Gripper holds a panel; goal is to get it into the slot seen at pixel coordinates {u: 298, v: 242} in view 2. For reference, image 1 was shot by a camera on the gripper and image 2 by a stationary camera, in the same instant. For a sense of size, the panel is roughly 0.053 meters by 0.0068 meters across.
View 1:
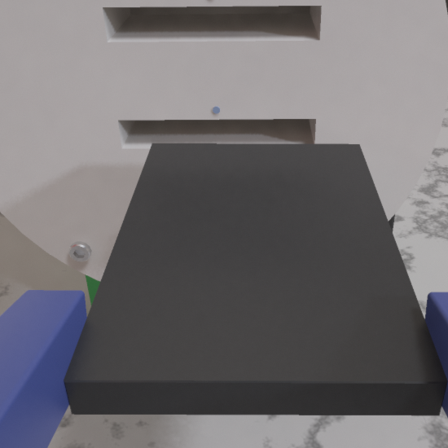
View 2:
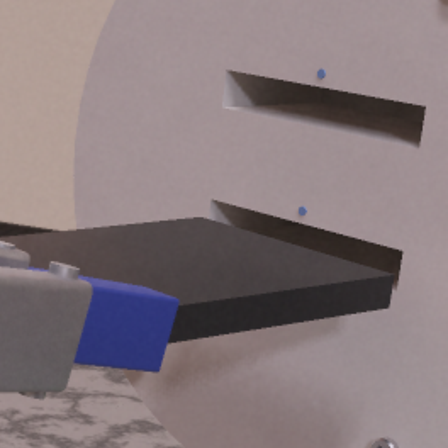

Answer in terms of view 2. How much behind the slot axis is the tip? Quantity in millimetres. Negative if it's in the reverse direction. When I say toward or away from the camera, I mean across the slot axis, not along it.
-10.1
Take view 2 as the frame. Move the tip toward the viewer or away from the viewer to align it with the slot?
away
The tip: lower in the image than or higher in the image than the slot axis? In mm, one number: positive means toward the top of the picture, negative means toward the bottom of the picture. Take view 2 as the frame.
-3.5
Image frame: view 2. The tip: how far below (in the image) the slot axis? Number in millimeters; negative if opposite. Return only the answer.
+3.5
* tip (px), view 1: [255, 155]
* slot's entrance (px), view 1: [217, 134]
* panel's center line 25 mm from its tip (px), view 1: [255, 201]
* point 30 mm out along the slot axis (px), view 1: [210, 182]
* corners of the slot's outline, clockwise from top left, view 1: [117, 120], [316, 118], [314, 147], [121, 148]
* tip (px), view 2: [290, 259]
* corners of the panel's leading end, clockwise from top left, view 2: [201, 216], [395, 274], [389, 308], [198, 246]
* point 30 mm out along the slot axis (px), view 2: [201, 254]
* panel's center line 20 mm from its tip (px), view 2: [223, 268]
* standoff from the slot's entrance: 14.5 mm
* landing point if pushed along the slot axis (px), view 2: [336, 253]
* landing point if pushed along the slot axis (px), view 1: [255, 134]
